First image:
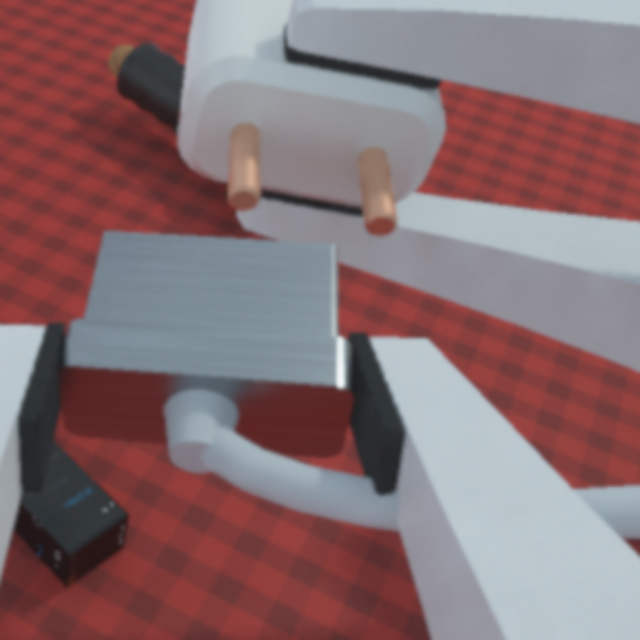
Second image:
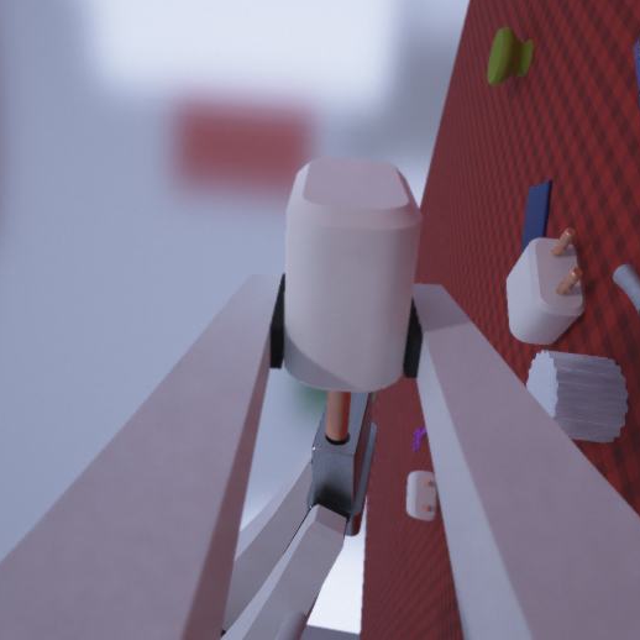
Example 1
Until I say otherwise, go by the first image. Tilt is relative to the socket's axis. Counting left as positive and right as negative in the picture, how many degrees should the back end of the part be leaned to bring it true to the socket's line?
-2°
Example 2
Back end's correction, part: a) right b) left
a
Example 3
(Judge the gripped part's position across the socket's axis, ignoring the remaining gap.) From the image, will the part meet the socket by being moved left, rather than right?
Yes
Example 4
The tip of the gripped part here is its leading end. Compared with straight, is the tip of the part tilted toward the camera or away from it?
The tip is tilted 2° toward the camera.
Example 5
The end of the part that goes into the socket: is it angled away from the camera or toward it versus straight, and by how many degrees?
Toward the camera, 2°
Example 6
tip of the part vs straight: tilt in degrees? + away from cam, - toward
-2°
